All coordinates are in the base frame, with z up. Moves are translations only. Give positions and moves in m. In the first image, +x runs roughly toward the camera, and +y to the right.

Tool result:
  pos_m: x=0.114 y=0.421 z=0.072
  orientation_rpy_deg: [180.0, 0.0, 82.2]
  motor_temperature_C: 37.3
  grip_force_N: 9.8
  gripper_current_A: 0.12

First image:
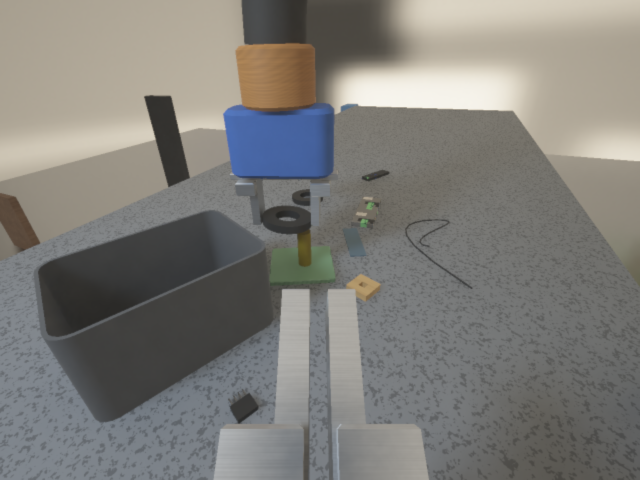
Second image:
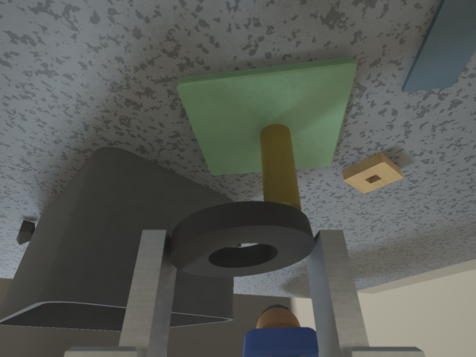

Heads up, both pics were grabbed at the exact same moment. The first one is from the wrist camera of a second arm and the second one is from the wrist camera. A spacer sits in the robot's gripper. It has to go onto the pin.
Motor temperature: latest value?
37.3 C
